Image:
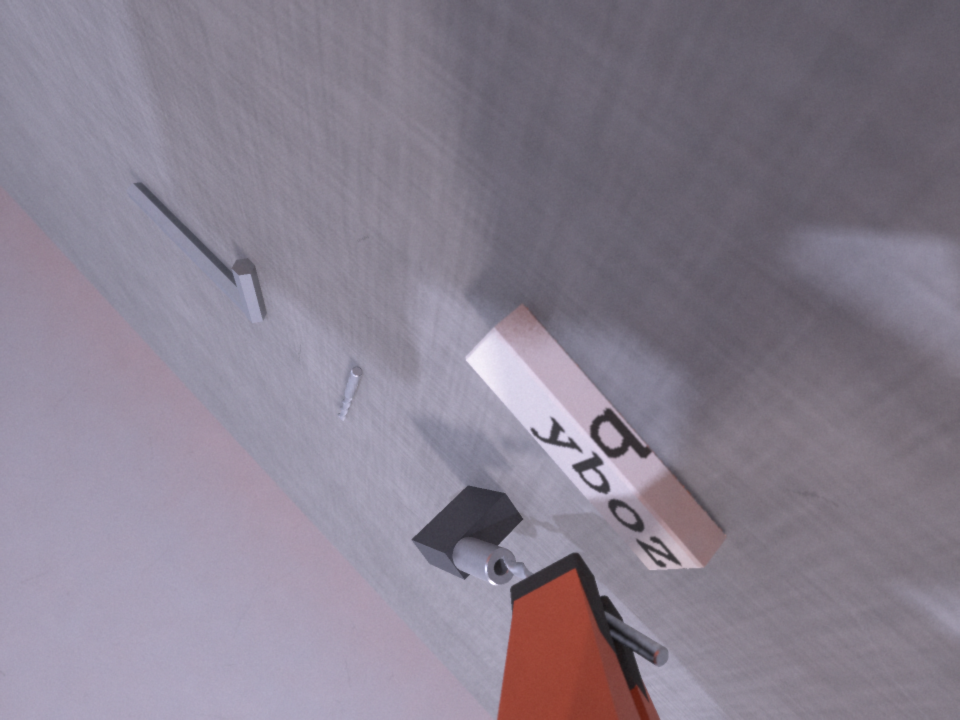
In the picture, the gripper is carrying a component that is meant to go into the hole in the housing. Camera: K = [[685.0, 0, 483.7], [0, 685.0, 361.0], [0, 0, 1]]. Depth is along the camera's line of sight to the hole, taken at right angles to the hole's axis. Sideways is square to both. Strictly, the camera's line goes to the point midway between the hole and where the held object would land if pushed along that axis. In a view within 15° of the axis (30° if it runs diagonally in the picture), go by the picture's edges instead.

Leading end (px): [506, 561]
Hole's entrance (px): [501, 567]
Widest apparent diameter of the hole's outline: 18 px
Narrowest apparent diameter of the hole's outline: 14 px
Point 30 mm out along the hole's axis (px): [577, 596]
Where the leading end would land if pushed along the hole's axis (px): [497, 557]
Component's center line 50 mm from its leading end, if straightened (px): [657, 616]
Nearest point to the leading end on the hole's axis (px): [511, 570]

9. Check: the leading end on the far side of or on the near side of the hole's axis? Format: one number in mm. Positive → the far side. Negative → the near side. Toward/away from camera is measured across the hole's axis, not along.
-2.0

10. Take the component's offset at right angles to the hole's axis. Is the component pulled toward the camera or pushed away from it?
pulled

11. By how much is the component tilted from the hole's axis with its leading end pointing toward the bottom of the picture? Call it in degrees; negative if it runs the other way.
-7

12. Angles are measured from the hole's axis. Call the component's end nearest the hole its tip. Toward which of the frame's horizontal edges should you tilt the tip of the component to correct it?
Toward the bottom edge
